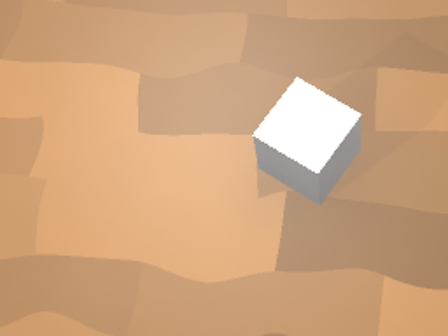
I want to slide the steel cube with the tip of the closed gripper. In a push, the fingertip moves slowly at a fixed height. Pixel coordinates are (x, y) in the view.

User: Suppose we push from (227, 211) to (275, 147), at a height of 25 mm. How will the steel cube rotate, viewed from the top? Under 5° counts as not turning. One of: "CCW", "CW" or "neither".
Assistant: CW
